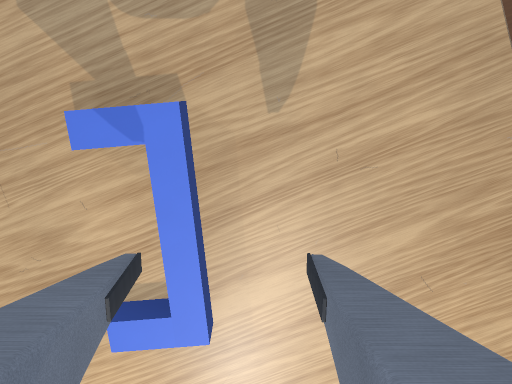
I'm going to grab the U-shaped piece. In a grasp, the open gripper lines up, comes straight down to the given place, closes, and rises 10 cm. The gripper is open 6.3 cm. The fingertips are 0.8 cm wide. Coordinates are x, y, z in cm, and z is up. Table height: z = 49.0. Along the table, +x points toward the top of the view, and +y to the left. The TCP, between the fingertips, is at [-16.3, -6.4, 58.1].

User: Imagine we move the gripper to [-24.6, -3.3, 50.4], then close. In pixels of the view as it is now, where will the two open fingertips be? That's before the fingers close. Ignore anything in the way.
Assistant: [134, 335] and [235, 335]

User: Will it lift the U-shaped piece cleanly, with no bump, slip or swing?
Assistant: No.

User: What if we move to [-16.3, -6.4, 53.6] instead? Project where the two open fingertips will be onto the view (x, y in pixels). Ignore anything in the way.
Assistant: [166, 224] and [294, 225]

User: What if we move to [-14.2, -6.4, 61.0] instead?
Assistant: [109, 237] and [322, 238]

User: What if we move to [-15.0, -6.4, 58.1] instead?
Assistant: [139, 230] and [307, 230]
